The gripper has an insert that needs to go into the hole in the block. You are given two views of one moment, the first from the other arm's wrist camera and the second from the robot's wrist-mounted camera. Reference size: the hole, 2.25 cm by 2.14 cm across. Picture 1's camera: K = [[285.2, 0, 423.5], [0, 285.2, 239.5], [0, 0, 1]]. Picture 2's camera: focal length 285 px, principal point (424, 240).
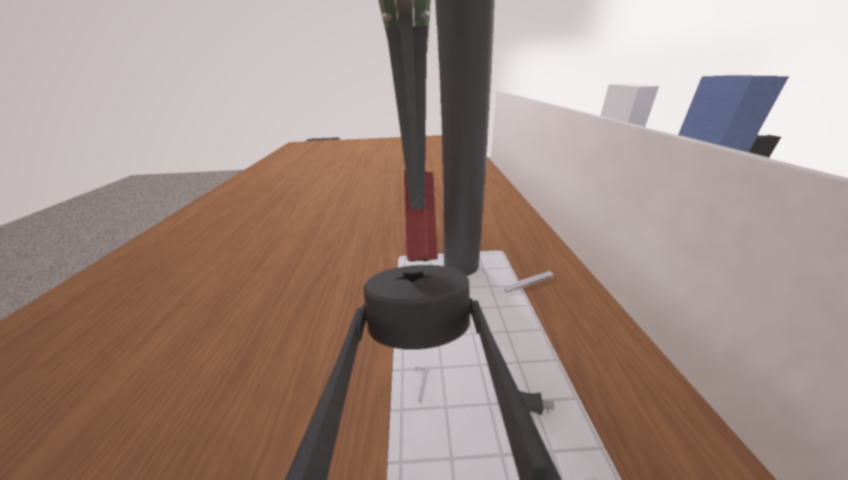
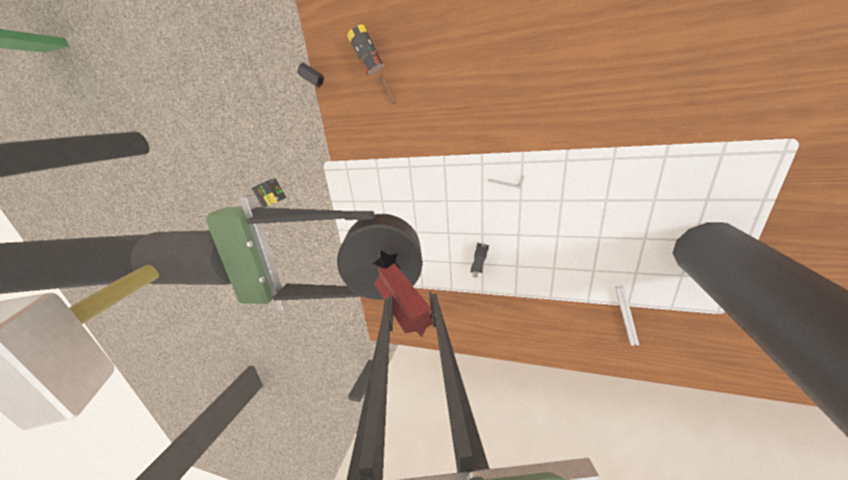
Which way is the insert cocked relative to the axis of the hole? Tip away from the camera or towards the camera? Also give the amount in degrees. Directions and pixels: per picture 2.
Away, 4 degrees
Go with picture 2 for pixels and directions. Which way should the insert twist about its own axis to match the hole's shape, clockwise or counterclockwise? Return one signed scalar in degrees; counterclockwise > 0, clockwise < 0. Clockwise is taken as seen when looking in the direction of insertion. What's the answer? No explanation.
-16
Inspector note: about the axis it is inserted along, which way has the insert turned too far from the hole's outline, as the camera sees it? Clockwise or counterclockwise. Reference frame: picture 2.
counterclockwise
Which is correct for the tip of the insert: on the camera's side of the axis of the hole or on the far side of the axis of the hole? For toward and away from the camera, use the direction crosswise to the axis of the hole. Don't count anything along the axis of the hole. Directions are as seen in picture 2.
Far side
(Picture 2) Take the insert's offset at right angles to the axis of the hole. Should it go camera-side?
Yes.
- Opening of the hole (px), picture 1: (413, 276)
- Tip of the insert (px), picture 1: (421, 260)
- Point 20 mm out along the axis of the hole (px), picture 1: (411, 246)
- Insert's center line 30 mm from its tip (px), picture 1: (419, 215)
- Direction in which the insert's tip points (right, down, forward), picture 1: [0.04, 0.98, -0.18]
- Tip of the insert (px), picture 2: (387, 275)
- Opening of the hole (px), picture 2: (387, 262)
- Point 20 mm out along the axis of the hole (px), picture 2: (385, 275)
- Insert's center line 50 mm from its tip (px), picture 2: (414, 313)
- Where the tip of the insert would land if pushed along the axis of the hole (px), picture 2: (387, 269)
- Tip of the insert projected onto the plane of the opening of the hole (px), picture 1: (422, 275)
